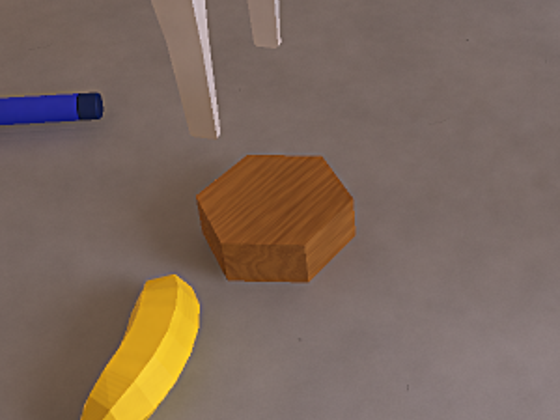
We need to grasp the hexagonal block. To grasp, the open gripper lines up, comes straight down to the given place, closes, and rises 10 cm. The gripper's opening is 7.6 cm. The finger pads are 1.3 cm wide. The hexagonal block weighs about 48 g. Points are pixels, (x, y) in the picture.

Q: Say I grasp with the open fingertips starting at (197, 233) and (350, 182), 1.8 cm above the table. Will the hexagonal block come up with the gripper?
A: Yes.
